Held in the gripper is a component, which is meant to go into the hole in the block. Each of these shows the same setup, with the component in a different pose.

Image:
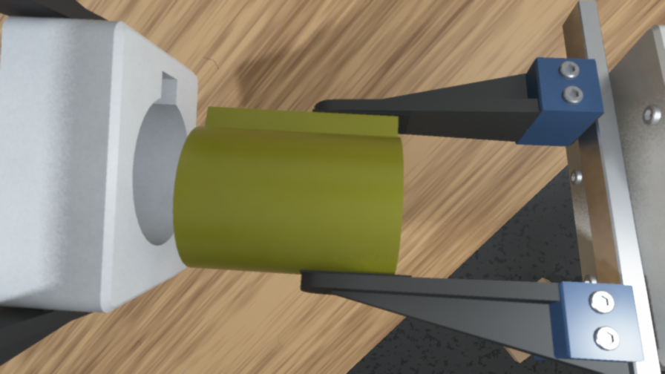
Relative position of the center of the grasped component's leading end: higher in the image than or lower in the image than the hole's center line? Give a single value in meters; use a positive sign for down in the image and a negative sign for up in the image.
0.006
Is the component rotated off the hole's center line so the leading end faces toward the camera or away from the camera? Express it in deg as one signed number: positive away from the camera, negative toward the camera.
0
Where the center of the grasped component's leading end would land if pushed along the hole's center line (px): (167, 194)

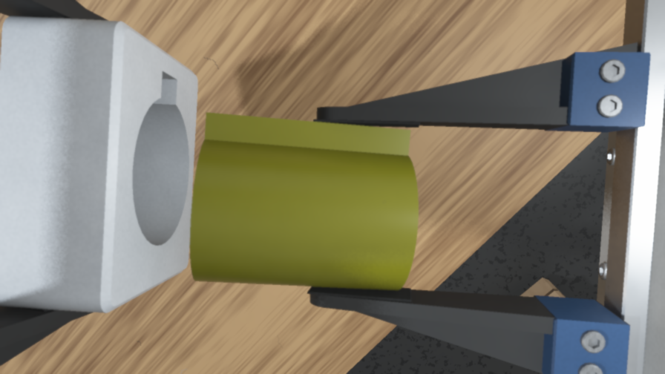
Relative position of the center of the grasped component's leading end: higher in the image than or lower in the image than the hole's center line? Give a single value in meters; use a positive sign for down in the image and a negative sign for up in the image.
0.009
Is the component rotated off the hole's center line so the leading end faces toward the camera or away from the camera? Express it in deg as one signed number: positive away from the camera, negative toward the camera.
-9
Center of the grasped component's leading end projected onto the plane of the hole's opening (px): (163, 206)

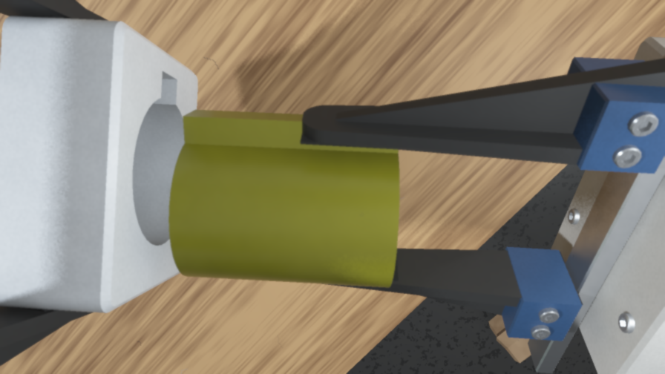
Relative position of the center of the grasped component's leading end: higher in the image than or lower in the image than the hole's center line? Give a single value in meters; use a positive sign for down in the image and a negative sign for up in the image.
0.009
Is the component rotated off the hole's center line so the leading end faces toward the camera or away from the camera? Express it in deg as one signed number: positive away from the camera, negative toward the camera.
0
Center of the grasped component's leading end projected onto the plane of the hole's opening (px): (167, 203)

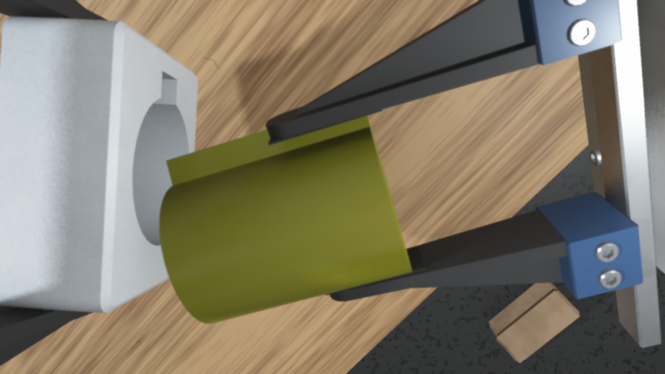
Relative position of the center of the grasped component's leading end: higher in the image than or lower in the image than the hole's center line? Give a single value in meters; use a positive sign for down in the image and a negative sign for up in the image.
0.021
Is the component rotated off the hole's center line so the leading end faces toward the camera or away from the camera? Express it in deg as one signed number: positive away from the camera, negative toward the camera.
7
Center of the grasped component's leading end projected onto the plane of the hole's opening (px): (161, 249)

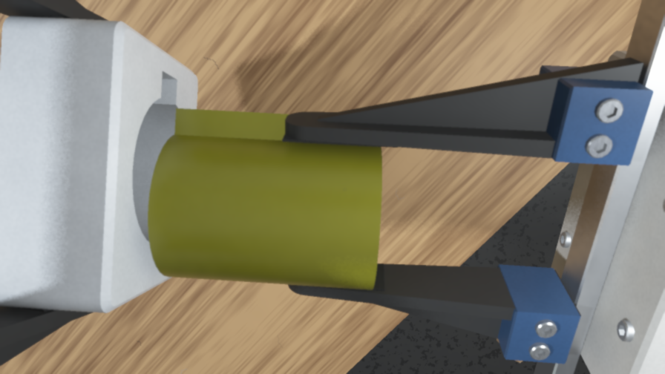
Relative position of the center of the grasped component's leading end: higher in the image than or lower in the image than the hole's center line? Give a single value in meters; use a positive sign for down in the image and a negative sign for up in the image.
0.009
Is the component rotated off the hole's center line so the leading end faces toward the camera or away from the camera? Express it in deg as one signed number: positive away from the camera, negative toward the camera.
0
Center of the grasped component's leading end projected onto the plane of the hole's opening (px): (164, 204)

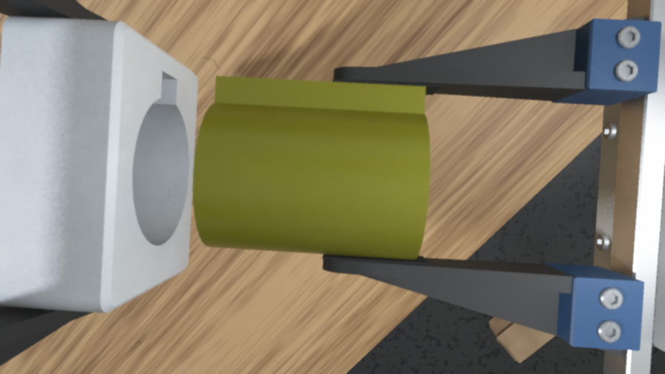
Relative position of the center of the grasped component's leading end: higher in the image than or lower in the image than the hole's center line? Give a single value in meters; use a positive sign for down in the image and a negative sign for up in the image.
0.000
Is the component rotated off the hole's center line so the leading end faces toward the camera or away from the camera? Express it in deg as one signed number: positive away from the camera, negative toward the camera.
0
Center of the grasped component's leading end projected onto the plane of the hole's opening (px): (165, 171)
